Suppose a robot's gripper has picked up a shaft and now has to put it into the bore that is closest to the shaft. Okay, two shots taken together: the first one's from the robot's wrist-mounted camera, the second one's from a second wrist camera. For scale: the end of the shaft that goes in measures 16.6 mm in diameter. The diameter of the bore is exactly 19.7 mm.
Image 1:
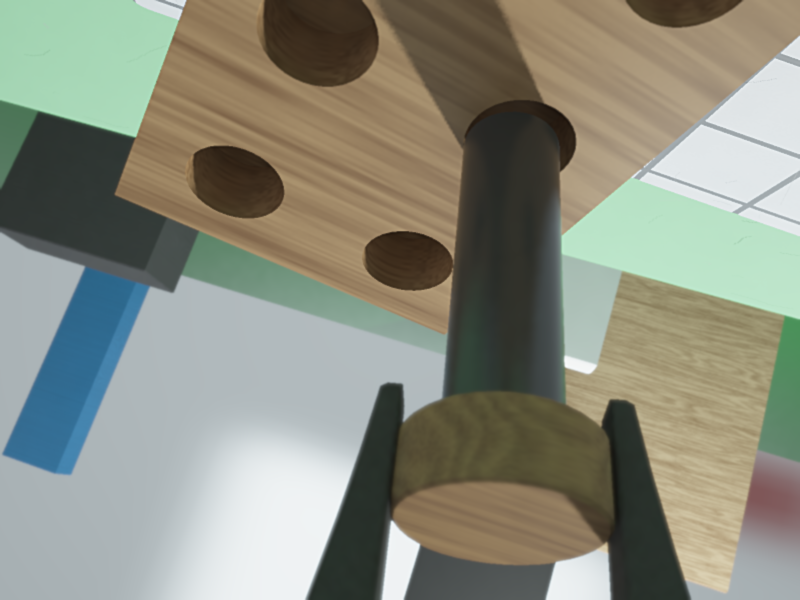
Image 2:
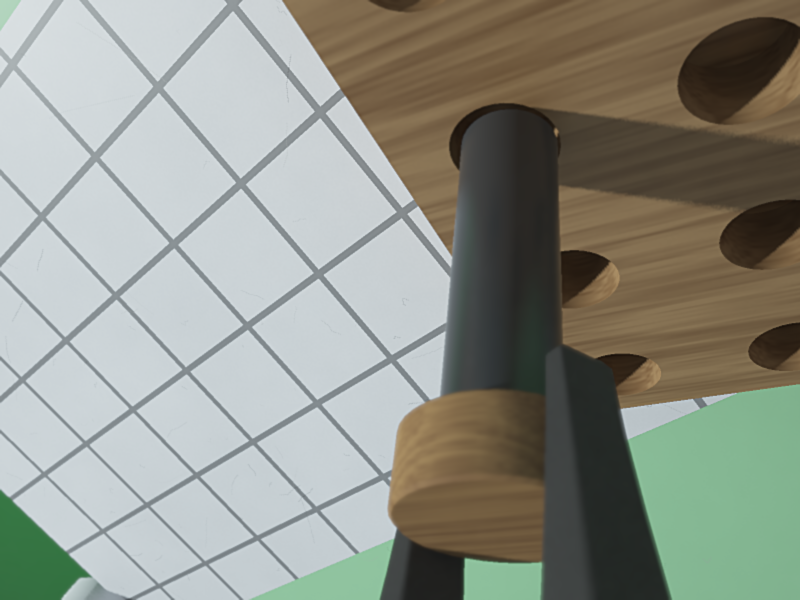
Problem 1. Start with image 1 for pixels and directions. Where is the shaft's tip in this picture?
(510, 149)
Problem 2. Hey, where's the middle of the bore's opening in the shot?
(519, 145)
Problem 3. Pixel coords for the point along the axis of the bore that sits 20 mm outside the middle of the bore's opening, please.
(517, 228)
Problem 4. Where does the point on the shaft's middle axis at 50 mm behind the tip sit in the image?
(503, 396)
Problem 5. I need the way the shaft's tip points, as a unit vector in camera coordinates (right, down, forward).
[0.11, -0.79, 0.60]
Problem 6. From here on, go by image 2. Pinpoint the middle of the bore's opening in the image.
(504, 148)
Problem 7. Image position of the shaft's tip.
(509, 147)
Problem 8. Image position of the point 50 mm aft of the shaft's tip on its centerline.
(501, 394)
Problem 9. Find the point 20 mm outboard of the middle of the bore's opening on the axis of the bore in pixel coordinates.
(501, 230)
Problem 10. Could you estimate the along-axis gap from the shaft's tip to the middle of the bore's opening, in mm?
1.3 mm
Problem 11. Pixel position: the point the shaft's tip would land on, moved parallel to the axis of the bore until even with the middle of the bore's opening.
(509, 143)
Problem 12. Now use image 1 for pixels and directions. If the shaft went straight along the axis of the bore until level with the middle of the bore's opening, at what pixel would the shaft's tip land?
(511, 145)
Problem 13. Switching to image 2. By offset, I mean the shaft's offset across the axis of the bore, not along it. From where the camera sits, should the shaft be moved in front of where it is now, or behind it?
behind
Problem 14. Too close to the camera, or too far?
Too close.
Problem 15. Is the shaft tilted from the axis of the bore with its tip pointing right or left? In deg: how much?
0°
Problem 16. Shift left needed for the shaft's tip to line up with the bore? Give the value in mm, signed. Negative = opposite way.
0.9
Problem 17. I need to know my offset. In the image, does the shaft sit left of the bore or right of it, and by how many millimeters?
Right of it, 0.9 mm
